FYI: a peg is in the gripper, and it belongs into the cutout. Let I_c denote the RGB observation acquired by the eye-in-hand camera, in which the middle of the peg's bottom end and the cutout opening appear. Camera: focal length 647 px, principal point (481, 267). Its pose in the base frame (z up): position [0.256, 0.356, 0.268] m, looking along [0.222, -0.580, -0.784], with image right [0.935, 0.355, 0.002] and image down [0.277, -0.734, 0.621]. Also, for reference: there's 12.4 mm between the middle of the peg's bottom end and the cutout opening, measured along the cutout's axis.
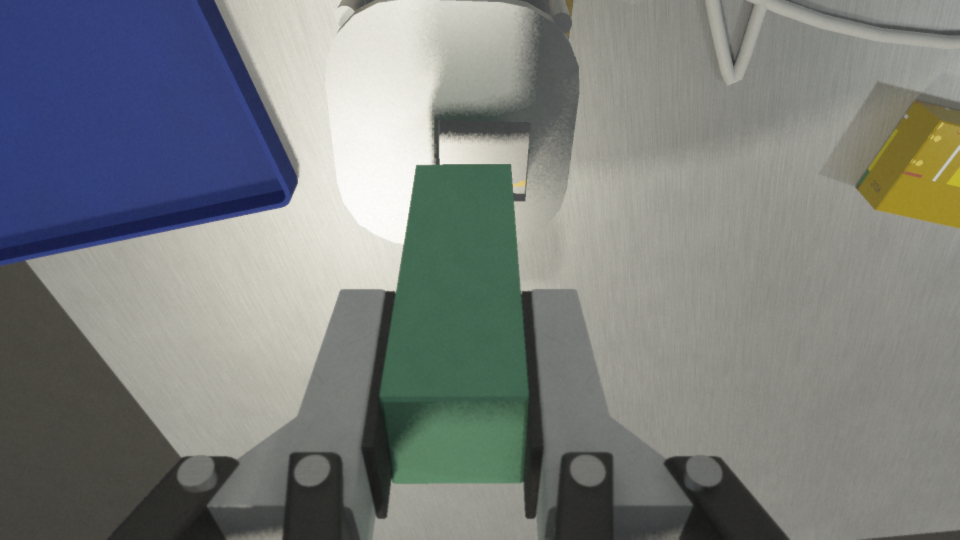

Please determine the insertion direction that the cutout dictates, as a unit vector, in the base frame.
[0.00, 0.00, -1.00]
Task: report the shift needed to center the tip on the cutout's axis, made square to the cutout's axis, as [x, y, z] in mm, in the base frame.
[2.9, 5.6, 0.0]
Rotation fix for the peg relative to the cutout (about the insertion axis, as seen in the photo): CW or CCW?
CW
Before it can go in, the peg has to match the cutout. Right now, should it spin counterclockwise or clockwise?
clockwise
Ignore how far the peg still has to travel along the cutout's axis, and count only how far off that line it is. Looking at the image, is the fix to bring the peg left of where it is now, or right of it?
The fix is to bring it right.
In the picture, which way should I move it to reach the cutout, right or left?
right
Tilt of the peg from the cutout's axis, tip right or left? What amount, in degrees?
0°
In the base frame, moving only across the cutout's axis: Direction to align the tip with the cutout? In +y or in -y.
+y
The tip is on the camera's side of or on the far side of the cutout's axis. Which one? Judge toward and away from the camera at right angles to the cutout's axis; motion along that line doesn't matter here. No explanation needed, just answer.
far side
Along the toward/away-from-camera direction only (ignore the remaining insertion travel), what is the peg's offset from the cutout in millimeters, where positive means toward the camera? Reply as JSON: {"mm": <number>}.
{"mm": -4.3}
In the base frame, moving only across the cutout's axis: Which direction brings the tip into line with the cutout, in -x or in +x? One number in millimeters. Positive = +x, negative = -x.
2.9
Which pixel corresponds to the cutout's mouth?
(483, 162)
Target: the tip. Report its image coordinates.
(464, 203)
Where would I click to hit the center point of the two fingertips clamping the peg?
(459, 328)
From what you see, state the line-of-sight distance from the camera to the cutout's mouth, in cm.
16.6 cm
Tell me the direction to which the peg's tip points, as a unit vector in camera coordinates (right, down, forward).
[0.00, -0.62, 0.78]
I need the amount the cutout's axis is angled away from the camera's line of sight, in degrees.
29°
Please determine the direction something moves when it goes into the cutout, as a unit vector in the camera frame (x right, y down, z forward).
[0.00, -0.62, 0.78]
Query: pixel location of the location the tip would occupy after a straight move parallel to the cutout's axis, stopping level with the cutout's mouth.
(465, 176)
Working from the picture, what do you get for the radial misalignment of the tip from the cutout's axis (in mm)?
6.3 mm
